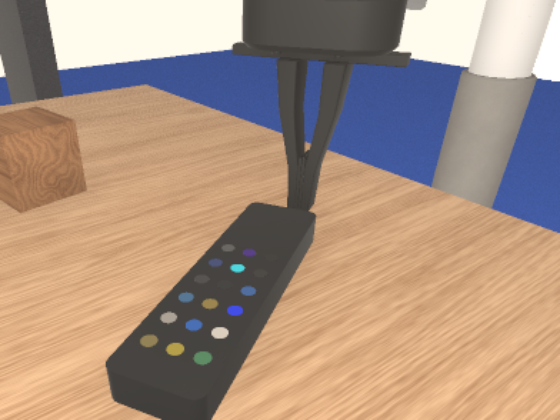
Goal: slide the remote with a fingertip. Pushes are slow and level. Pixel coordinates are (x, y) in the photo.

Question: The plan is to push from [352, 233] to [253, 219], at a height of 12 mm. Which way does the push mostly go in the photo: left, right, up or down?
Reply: left

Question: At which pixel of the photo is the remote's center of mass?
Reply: [234, 286]

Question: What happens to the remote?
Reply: It slides, and turns counterclockwise by about 25° (seen from above).
